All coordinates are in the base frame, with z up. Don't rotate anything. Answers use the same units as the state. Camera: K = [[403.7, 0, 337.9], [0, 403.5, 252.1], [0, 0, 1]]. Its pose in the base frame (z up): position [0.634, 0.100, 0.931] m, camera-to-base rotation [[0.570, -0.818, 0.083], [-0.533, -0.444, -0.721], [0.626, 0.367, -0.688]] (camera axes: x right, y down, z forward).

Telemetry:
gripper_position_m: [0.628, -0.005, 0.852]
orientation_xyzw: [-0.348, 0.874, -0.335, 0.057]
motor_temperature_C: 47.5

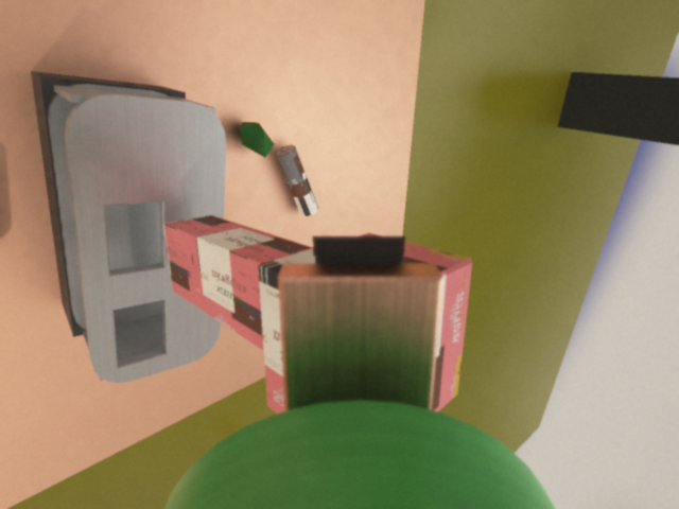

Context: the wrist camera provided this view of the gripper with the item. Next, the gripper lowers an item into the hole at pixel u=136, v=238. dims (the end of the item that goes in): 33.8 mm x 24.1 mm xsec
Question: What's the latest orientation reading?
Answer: [-0.348, 0.874, -0.335, 0.057]
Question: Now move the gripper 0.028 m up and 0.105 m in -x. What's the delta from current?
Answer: [-0.105, 0.000, 0.028]
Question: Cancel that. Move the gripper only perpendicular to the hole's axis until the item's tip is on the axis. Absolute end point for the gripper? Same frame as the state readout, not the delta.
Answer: [0.618, 0.013, 0.852]
